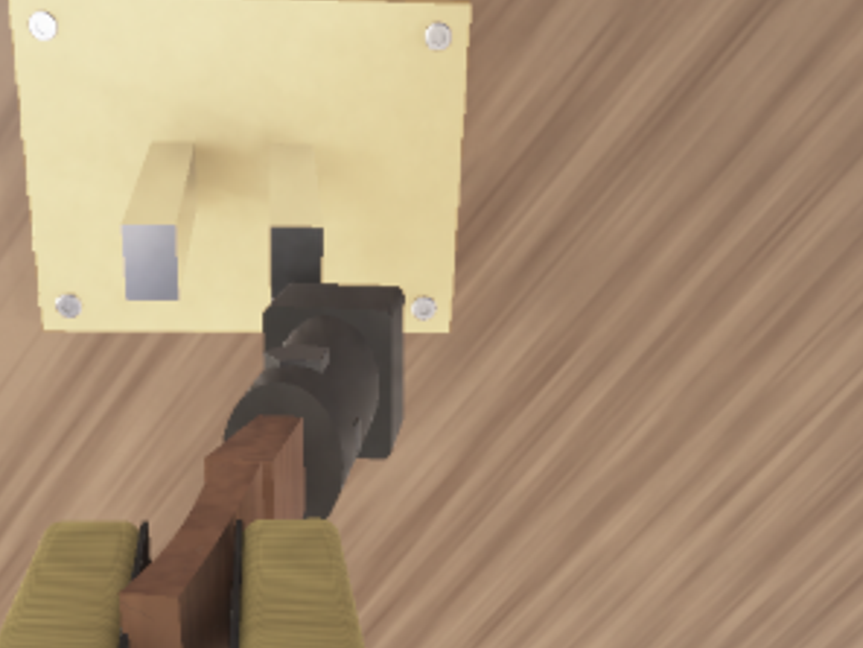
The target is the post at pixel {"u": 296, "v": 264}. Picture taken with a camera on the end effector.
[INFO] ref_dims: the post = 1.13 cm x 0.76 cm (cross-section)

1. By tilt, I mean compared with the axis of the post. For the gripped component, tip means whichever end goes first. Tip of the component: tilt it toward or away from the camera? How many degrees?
Toward, 7°
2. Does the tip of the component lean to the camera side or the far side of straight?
It leans to the far side, by 7°.
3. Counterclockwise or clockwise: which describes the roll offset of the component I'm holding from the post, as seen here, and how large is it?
Counterclockwise, 2°.
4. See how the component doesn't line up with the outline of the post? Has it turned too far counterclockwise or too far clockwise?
counterclockwise
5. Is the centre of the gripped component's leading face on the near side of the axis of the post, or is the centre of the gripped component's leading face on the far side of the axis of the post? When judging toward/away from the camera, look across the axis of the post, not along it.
far side
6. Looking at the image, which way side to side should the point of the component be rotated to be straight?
Left
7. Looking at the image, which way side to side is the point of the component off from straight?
Right
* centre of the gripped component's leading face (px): [345, 354]
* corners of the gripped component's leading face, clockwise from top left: [284, 281], [404, 285], [403, 425], [288, 420]
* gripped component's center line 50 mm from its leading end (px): [271, 481]
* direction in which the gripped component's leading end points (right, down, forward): [0.13, -0.38, 0.92]
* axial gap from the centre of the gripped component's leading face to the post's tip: 4.2 mm
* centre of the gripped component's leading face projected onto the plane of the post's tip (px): [343, 344]
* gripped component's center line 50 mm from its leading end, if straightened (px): [368, 526]
